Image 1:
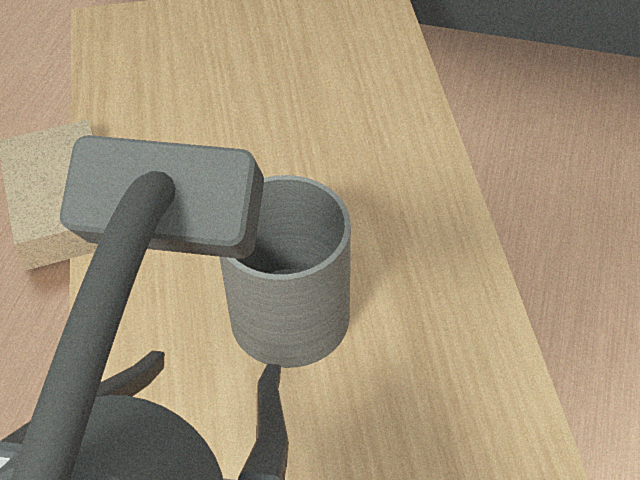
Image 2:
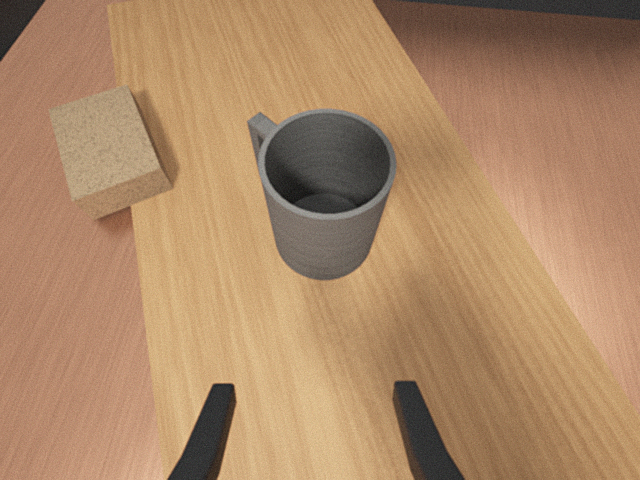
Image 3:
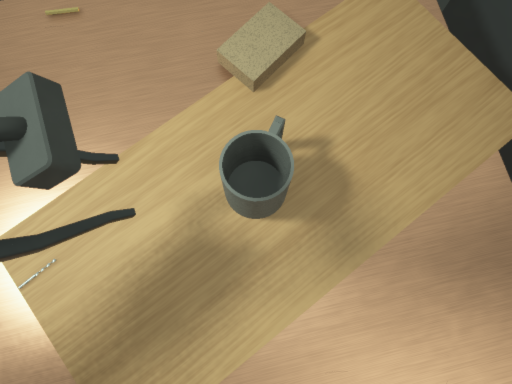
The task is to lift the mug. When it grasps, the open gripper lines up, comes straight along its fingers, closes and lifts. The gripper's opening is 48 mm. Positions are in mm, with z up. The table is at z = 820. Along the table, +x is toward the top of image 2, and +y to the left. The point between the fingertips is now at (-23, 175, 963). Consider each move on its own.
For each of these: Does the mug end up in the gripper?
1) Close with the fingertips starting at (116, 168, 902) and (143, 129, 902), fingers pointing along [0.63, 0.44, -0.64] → Yes.
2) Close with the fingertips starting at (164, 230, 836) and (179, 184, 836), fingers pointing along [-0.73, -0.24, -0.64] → No.
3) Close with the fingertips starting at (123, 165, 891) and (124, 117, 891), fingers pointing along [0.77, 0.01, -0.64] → Yes.
